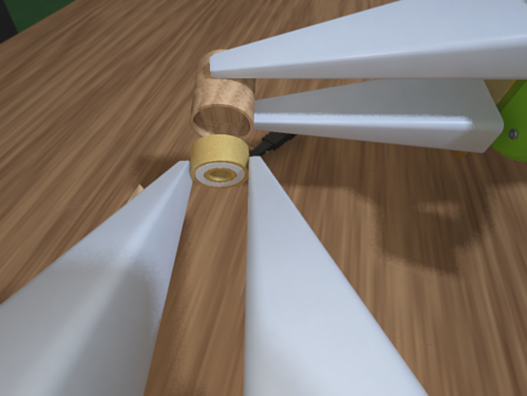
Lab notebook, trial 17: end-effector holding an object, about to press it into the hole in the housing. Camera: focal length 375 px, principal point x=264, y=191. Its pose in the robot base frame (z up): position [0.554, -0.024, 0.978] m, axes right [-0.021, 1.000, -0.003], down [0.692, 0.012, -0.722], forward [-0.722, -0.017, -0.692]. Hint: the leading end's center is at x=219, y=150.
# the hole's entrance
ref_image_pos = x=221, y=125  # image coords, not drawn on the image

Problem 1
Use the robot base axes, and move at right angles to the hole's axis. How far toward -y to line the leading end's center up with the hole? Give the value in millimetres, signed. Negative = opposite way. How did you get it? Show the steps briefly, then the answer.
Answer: Move to the right ≈ -0.2 mm, along [-0.05, 0.99, -0.16]
Move away from the viewer ≈ -2.0 mm, along [-0.31, -0.16, -0.94]
y: -0.2 × 0.99 + -2.0 × -0.16 = 0.1 mm
Answer: -0.1
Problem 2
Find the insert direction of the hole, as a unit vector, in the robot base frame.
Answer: [-0.95, 0.00, 0.31]
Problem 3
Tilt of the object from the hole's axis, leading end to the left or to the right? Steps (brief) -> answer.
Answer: Leading end at x=219, y=150
10 mm back along its center line: x=220, y=173
If it were straight, that would be at x=217, y=173
The difference has a component of 2.3 px to the right
At about 2.71 px/mm, that's 2.3 / 2.71 = 0.8 mm
Its back end leans asin(0.8 / 10) = 5° that way, so its leading end points to the left
Answer: left
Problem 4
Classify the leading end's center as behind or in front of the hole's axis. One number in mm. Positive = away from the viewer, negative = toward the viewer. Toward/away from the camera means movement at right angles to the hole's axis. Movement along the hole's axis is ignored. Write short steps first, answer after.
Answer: Leading end at x=219, y=150, hole at x=221, y=125
Gap along the axis ≈ 10.7 mm
Pushed straight in, it lands at x=222, y=128
Its miss has a component of 3.0 px away from the viewer
Scale that way ≈ 1.56 px/mm
Offset = 3.0 / 1.56 = 1.9 mm
Answer: 1.9
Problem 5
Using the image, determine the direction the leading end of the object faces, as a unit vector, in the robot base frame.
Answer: [-0.94, -0.08, 0.34]
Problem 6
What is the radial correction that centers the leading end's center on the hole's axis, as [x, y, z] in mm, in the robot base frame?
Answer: [0.6, 0.1, 1.9]
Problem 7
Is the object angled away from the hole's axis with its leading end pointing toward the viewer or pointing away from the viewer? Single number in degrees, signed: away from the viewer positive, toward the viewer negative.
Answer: -1
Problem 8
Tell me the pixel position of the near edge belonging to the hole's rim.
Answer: x=223, y=106
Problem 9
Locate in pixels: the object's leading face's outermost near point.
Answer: x=221, y=134
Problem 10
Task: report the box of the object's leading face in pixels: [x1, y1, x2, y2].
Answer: [190, 134, 248, 165]
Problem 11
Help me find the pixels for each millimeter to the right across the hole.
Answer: 2.6
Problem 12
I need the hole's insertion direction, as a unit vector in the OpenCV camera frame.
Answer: [0.02, -0.88, 0.47]
